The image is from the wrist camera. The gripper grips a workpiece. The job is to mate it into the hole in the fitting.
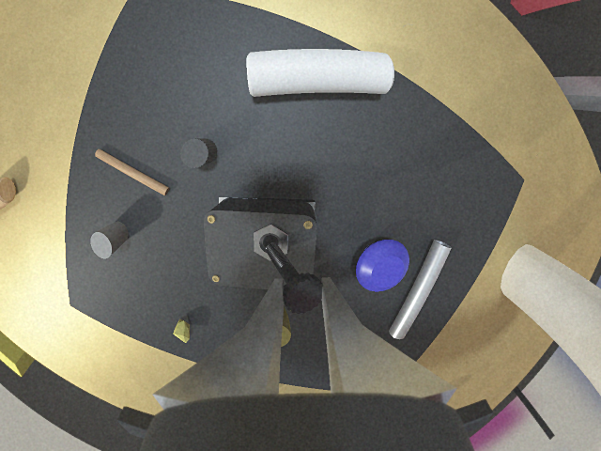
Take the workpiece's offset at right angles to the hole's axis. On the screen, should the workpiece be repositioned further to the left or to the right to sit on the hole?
It should be repositioned further to the left.

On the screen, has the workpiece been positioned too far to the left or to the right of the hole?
It has been positioned too far to the right.

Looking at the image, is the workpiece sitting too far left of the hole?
No

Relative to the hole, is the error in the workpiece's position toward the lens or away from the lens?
Away from the lens

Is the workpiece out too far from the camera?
Yes

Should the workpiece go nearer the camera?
Yes

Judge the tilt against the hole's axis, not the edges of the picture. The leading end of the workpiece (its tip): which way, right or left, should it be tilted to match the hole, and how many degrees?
Right, 24°
